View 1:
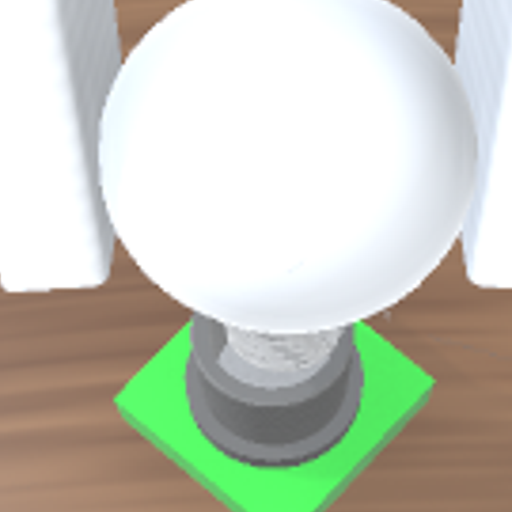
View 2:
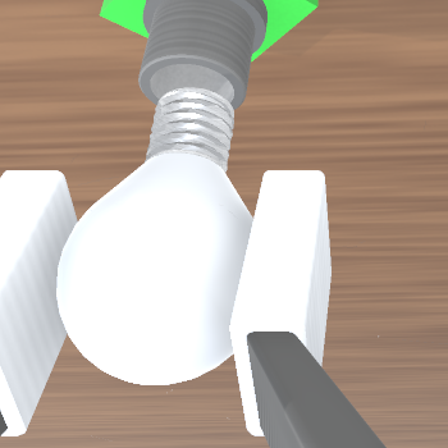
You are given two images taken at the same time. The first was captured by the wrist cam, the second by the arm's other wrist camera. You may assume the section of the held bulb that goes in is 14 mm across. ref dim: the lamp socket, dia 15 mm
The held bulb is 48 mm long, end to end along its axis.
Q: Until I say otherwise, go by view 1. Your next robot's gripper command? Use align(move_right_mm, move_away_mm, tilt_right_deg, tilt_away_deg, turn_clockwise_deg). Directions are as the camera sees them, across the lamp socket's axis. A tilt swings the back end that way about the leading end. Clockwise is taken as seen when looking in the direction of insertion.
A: align(-1.2, 0.6, -1, -2, 0)
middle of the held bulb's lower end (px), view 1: [283, 319]
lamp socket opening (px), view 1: [272, 329]
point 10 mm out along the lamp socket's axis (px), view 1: [271, 291]
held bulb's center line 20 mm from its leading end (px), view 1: [285, 227]
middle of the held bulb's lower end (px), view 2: [196, 109]
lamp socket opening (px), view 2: [192, 89]
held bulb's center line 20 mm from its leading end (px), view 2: [178, 207]
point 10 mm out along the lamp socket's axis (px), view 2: [183, 135]
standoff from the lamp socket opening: 4.0 mm
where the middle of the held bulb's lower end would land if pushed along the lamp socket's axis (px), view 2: [199, 91]
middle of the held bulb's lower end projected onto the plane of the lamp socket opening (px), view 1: [283, 333]
